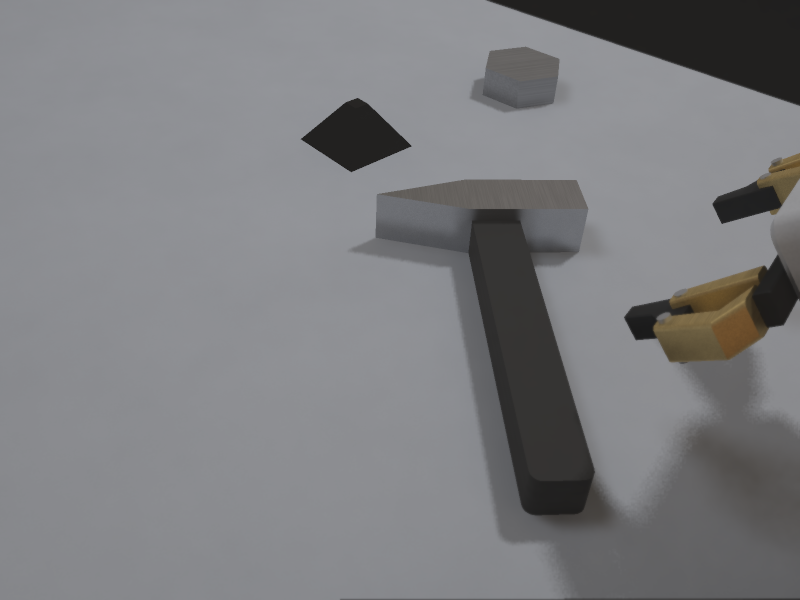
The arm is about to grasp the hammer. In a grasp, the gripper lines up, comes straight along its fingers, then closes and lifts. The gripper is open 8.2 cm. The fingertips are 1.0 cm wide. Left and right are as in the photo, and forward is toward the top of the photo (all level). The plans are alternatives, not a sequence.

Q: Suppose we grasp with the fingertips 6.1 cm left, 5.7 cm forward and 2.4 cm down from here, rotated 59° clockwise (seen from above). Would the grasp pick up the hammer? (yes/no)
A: no

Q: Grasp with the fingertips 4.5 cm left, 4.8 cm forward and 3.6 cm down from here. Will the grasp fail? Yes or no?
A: Yes
